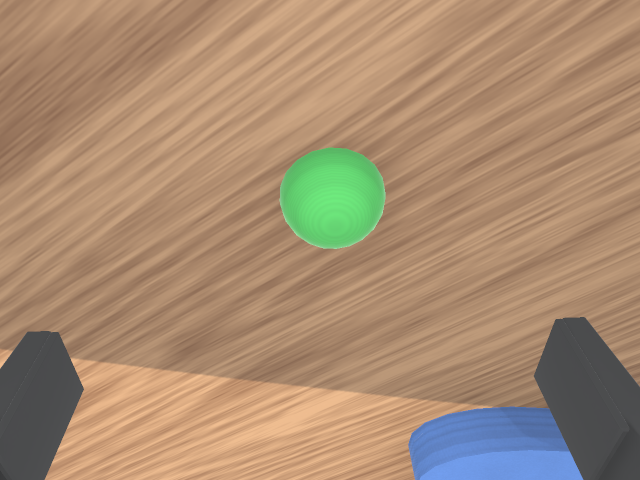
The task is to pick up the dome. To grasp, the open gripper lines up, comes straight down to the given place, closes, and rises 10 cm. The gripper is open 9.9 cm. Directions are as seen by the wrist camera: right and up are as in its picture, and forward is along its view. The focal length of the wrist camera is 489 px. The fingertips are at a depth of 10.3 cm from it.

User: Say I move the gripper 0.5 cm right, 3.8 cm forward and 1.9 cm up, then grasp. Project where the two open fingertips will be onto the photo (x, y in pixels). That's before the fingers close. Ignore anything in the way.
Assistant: (155, 263) and (499, 255)

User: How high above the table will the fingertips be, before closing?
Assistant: 1.1 cm

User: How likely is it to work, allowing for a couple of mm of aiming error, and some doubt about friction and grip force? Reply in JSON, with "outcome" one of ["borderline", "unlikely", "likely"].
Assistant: {"outcome": "unlikely"}

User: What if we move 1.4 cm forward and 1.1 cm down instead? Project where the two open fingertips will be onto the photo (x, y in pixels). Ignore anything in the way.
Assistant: (102, 394) and (517, 382)

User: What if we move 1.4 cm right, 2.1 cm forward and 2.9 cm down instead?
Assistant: (170, 457) and (561, 444)
